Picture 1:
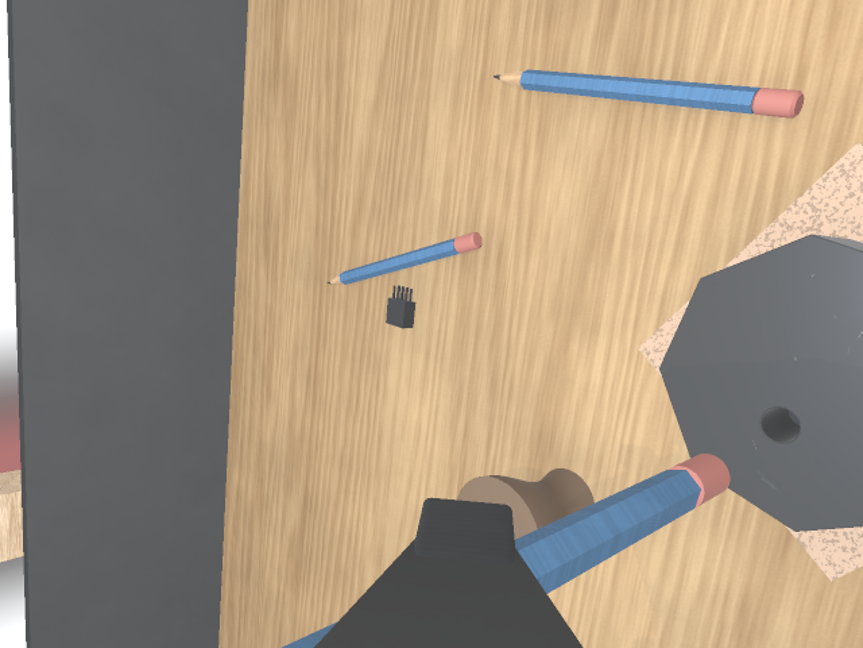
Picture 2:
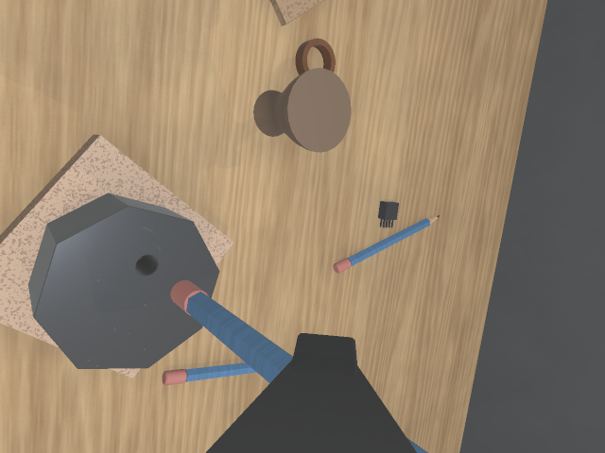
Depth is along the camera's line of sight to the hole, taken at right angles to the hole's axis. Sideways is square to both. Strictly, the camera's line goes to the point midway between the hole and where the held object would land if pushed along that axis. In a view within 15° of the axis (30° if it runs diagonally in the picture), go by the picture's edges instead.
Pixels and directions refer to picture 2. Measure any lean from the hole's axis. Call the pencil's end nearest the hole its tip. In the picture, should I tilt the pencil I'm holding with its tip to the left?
No

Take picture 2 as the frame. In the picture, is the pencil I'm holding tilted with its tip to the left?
Yes

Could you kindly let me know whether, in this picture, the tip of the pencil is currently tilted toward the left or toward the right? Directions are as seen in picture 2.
The tip is tilted toward the left.

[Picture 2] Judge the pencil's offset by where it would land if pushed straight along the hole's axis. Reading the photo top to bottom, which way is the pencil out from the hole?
Toward the top

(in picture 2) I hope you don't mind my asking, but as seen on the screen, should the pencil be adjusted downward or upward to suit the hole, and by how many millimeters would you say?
Downward, 3 mm

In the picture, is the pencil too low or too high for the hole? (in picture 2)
It's too high in the picture.
